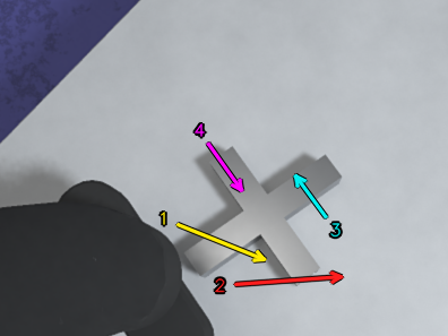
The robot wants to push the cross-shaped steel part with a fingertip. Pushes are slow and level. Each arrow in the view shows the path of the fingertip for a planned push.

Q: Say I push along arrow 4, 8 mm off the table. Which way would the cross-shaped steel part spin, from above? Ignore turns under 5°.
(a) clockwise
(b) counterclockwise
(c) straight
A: c
